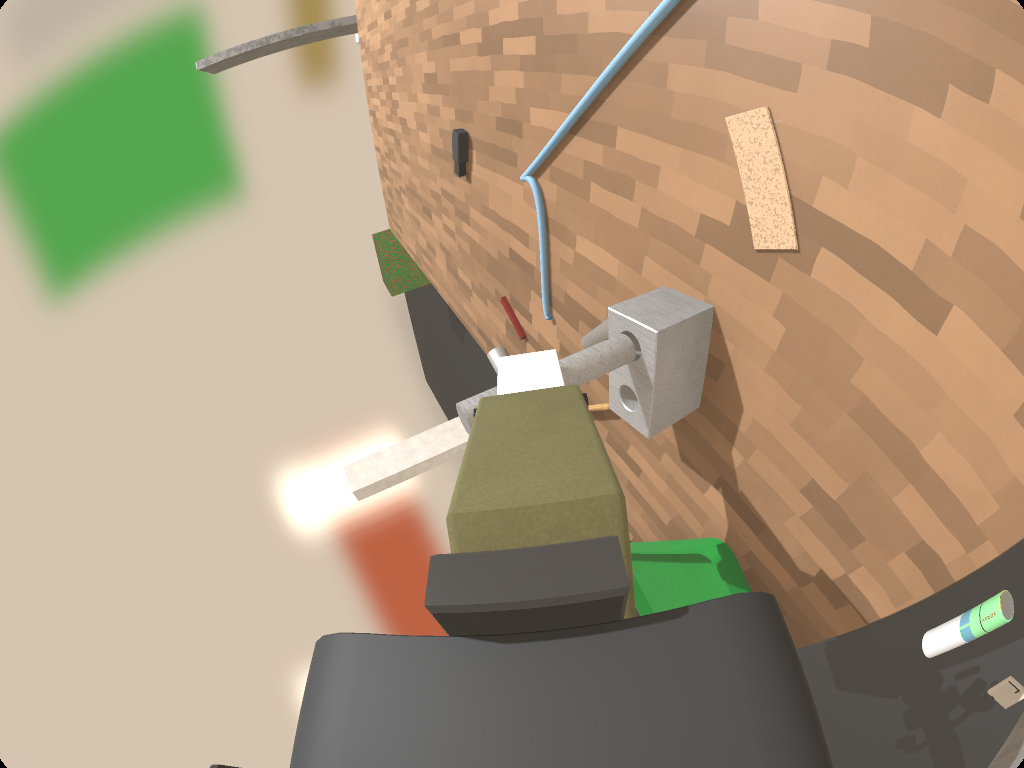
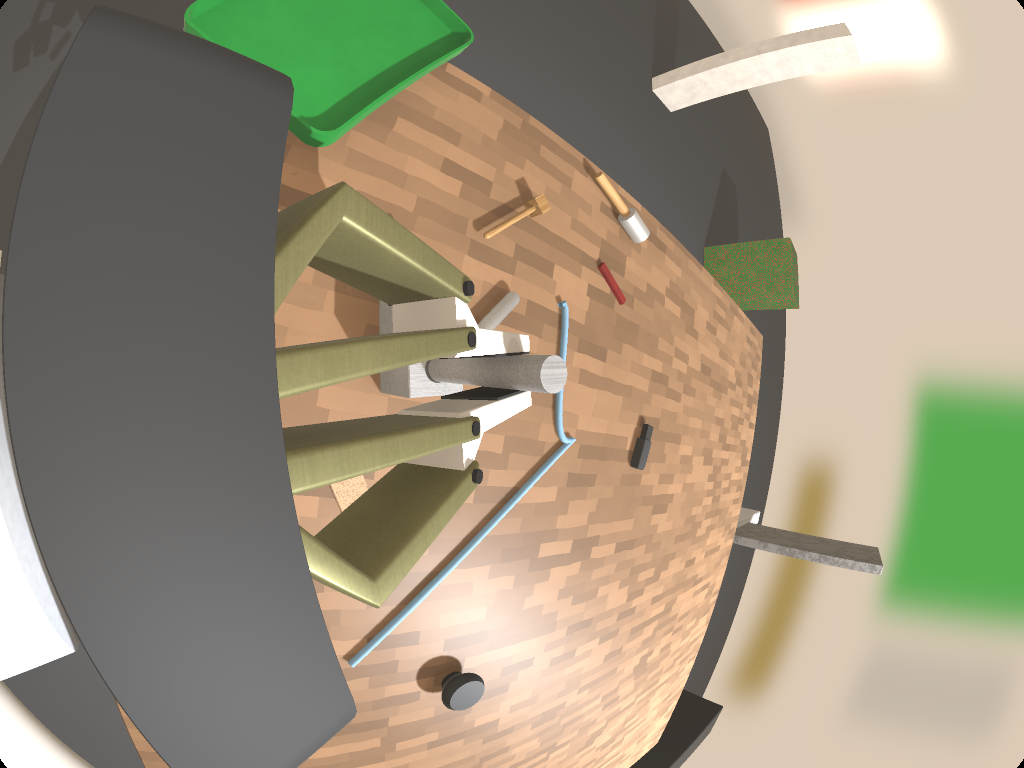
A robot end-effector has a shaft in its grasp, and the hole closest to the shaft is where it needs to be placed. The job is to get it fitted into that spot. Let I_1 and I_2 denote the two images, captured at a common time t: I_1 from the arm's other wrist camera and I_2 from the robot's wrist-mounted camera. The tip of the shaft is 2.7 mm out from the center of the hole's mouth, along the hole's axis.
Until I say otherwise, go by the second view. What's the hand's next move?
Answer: It's lined up and straight, so slide it straight in.
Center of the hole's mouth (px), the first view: (629, 346)
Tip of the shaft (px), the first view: (625, 348)
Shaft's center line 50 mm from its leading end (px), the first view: (536, 387)
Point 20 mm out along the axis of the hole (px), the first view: (597, 360)
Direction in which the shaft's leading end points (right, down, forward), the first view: [0.87, -0.37, 0.32]
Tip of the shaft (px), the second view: (440, 368)
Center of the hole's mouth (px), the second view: (437, 368)
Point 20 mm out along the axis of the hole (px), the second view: (457, 369)
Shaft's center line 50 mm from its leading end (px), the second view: (497, 371)
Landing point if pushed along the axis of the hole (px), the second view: (437, 368)
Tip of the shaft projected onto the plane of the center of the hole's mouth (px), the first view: (629, 346)
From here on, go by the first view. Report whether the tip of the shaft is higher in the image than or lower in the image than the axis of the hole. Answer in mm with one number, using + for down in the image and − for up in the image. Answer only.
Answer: 0.0
